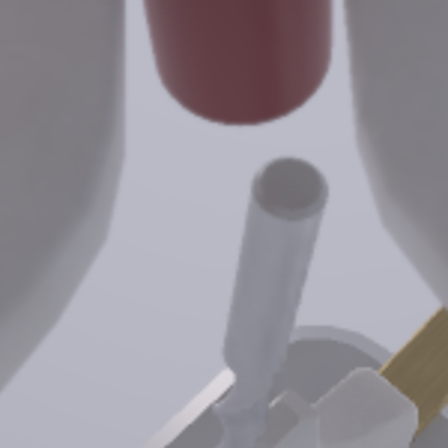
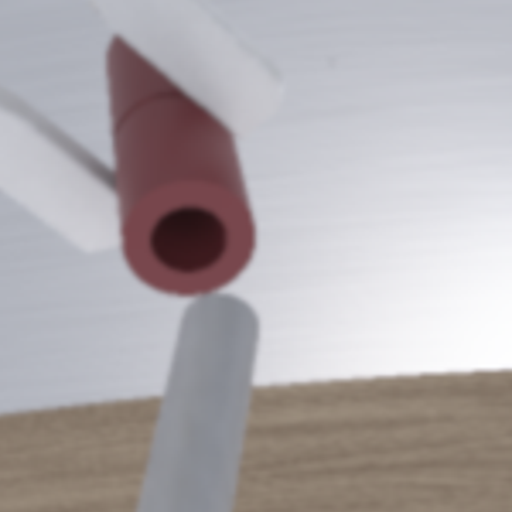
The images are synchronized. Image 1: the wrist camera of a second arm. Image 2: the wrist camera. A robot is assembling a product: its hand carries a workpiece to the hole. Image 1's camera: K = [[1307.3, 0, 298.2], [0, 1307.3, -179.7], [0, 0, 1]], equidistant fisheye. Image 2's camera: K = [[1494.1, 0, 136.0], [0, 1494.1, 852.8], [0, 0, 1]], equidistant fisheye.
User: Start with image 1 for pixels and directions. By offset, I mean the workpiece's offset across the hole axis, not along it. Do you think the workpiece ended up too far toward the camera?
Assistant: Yes
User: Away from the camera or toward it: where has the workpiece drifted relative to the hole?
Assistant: Toward it
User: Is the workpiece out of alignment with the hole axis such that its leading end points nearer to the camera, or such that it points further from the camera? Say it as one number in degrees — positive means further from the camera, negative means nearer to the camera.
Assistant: 8
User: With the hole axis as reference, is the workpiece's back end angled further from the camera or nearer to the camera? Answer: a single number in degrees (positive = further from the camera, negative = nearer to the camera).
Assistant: -8
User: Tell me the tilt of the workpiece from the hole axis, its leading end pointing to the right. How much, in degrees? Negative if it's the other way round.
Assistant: 8
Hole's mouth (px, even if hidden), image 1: (242, 47)
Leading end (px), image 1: (291, 184)
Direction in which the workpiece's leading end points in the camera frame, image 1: [0.12, -0.75, -0.65]
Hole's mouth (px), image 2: (189, 239)
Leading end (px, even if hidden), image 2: (221, 322)
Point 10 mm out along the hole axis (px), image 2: (198, 297)
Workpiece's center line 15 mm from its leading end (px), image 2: (199, 436)
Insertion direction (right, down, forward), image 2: [-0.05, -0.79, 0.61]
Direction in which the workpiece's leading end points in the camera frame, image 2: [0.14, -0.79, 0.60]
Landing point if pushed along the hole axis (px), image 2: (201, 209)
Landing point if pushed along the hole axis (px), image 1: (286, 64)
